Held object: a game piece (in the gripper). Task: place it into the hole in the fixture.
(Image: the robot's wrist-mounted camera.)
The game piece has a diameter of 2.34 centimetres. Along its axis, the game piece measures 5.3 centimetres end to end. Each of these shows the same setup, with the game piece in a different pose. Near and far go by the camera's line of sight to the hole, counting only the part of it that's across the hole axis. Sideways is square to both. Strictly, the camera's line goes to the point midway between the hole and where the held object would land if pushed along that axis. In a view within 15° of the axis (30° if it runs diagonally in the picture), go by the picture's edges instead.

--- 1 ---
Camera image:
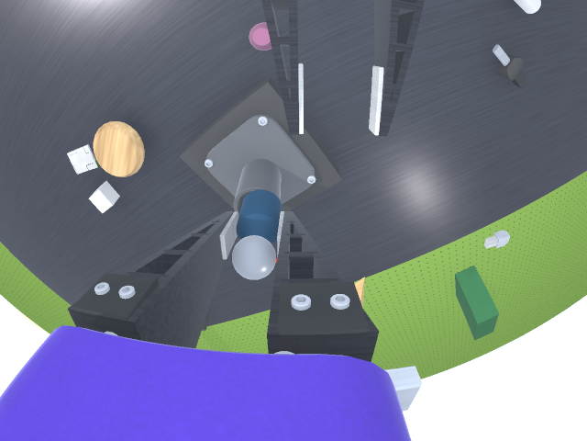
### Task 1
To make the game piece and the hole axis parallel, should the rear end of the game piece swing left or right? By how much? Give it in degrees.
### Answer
Right, 1°
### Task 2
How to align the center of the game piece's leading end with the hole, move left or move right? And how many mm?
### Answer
Left, 3.2 mm
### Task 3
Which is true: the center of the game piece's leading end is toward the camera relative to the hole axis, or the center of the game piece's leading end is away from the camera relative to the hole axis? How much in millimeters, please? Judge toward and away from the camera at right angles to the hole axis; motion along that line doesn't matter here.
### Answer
Toward, 3.1 mm
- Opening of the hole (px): (256, 207)
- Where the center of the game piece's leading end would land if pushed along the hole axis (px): (262, 204)
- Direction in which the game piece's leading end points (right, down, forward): [0.00, -0.61, 0.79]

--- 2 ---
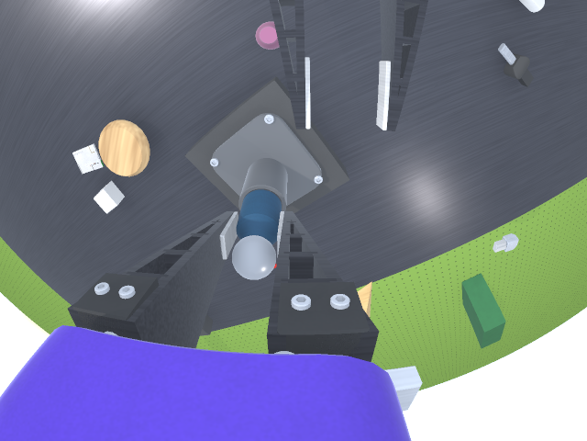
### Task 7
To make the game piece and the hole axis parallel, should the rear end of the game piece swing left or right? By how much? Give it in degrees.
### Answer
0°
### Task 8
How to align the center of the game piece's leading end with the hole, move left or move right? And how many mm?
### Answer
Right, 0.1 mm
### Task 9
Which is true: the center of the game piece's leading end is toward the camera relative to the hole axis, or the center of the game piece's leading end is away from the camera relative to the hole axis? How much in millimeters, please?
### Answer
0.0 mm
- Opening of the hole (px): (262, 206)
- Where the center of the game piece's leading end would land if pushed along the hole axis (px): (262, 206)
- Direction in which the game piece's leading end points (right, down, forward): [0.00, -0.61, 0.79]

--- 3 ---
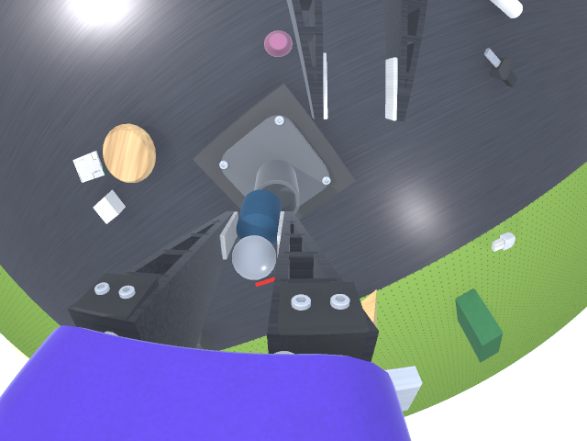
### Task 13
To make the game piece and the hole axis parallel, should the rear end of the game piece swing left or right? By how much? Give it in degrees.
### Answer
Right, 3°
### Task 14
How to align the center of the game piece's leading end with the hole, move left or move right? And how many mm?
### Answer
Right, 8.4 mm
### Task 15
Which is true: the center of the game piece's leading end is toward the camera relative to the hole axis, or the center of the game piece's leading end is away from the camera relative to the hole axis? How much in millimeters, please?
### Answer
Away, 2.2 mm
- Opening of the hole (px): (276, 202)
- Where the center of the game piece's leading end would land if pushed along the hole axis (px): (262, 204)
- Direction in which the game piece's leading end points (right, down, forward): [0.00, -0.61, 0.79]

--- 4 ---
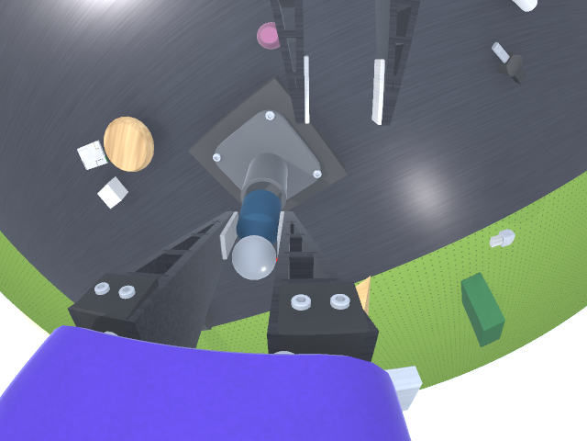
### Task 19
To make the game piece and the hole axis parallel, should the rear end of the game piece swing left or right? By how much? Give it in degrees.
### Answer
0°
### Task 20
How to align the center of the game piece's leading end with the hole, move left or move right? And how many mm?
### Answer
0.0 mm
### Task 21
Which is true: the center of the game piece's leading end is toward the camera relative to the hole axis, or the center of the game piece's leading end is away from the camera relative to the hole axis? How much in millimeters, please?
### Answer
0.0 mm
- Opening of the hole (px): (263, 198)
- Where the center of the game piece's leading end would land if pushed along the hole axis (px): (263, 198)
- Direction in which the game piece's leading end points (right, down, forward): [0.00, -0.61, 0.79]

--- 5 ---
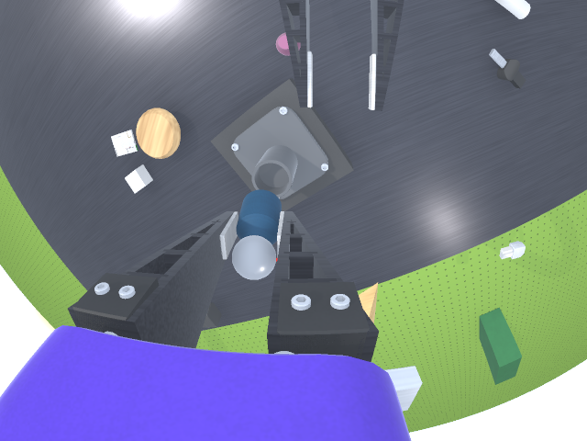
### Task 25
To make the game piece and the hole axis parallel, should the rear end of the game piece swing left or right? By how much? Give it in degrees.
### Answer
Left, 8°
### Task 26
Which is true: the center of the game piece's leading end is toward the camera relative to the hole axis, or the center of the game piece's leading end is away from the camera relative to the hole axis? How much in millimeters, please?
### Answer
Away, 3.8 mm
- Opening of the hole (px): (271, 179)
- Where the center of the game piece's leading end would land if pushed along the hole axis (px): (271, 185)
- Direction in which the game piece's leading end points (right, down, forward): [0.00, -0.61, 0.79]

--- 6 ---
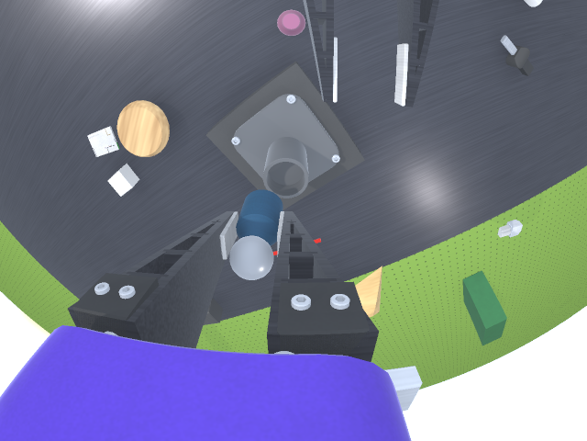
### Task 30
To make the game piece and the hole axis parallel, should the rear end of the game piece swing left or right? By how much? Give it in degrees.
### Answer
Right, 3°
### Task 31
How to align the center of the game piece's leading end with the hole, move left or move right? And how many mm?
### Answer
Right, 11.6 mm
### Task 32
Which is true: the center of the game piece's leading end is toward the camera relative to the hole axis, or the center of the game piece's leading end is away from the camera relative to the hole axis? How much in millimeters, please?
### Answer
Away, 11.2 mm
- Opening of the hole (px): (285, 179)
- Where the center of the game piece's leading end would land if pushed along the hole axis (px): (265, 192)
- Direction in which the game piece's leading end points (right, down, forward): [0.05, -0.62, 0.79]

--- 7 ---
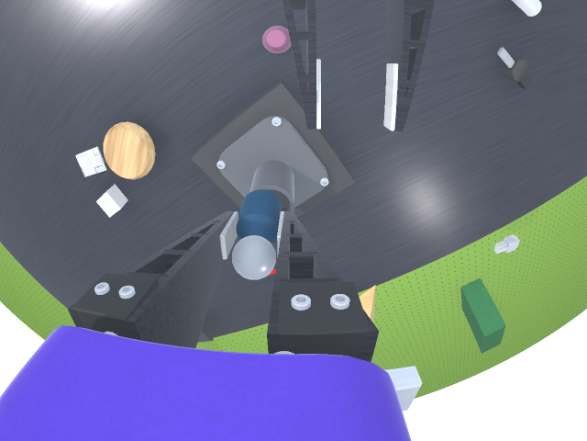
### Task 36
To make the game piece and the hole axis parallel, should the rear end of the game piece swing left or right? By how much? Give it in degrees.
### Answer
0°
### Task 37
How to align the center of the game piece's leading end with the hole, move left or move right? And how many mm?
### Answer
Right, 5.2 mm
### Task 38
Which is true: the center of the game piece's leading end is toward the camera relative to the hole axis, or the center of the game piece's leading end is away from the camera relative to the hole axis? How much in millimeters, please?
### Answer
Toward, 0.2 mm
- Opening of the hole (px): (270, 207)
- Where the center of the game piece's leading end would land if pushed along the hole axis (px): (262, 205)
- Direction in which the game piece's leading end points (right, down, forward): [0.00, -0.61, 0.79]

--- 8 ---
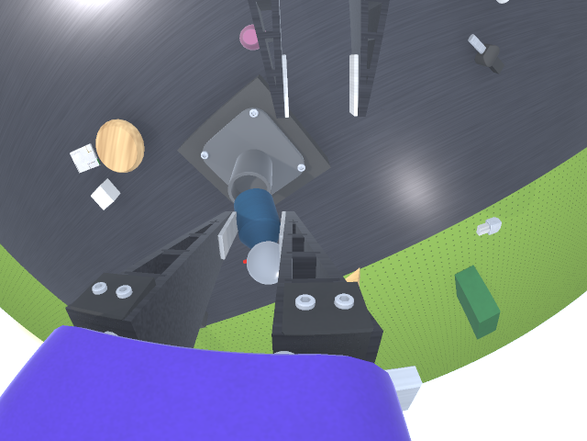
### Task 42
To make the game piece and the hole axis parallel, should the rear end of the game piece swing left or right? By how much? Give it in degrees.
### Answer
Left, 15°
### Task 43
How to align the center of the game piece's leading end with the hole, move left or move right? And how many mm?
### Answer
Left, 3.6 mm
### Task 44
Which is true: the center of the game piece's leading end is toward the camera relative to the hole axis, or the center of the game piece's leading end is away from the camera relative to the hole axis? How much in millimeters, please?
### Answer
Toward, 3.6 mm
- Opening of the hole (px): (249, 191)
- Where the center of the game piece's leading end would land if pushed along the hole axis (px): (255, 187)
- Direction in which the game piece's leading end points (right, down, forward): [-0.26, -0.72, 0.64]
